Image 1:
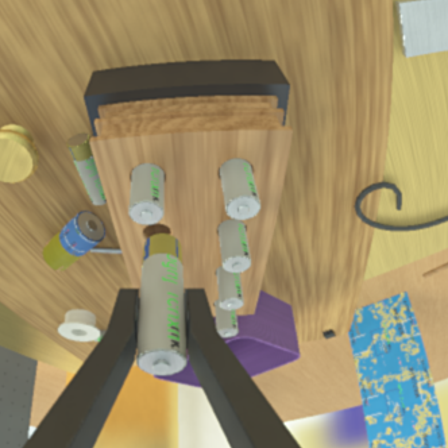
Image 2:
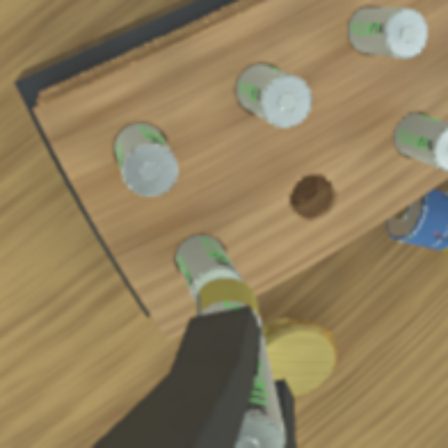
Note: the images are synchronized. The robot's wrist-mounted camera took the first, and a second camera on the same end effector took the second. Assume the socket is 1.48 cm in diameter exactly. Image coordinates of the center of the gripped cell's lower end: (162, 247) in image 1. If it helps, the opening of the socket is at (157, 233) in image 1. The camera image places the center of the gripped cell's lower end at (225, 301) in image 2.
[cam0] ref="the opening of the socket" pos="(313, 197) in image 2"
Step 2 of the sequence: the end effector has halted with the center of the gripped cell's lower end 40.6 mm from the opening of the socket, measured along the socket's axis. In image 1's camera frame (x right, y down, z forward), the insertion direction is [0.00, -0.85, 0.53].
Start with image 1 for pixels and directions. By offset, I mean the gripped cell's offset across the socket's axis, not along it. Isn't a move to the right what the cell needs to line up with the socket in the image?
No

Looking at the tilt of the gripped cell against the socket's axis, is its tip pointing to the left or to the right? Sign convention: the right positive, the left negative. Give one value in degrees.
0

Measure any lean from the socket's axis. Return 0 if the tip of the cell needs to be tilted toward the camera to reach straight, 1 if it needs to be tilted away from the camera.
0

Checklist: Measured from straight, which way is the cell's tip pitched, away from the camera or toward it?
The tip is pitched 12° away from the camera.

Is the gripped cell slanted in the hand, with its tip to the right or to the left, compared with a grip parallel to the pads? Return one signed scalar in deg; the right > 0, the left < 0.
0

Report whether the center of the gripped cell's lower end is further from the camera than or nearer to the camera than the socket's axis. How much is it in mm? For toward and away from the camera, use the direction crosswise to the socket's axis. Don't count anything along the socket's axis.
Nearer, 39.3 mm
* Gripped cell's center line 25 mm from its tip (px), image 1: (162, 297)
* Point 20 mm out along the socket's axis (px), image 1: (156, 264)
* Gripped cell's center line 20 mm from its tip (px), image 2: (231, 348)
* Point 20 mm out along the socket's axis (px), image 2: (339, 217)
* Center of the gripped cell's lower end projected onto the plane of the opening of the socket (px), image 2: (192, 240)
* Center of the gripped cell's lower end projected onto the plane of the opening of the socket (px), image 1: (162, 176)

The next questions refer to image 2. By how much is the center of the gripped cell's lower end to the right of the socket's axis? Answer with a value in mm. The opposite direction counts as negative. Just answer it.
-38.0

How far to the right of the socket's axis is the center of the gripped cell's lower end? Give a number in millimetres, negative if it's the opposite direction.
-38.0
